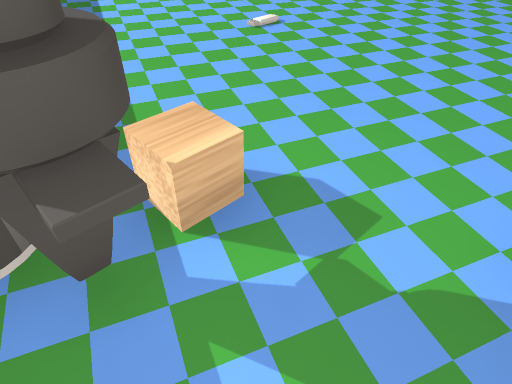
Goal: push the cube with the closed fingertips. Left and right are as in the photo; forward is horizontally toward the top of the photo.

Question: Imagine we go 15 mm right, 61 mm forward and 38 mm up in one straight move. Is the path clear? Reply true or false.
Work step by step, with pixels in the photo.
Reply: Path of the gripper's tip: (93, 270) to (142, 130)
Height above the table: 6 mm to 44 mm
After 50 mm, a finger hits the cube at (142, 142).
Answer: false
